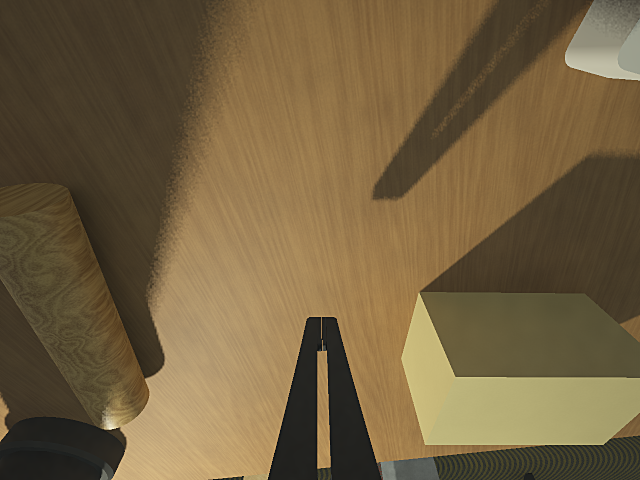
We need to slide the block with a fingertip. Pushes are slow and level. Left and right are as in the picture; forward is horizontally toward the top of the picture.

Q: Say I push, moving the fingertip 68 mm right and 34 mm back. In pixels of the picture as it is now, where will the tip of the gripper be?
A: [454, 365]

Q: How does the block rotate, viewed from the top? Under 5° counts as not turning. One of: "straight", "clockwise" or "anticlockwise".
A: straight

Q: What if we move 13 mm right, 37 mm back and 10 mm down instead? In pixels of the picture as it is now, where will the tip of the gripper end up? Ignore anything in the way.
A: [345, 353]

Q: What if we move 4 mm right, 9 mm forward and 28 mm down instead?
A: [328, 265]

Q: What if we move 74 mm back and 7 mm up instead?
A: [321, 421]

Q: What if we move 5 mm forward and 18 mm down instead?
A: [321, 284]

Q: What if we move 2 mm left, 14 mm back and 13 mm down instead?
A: [317, 319]
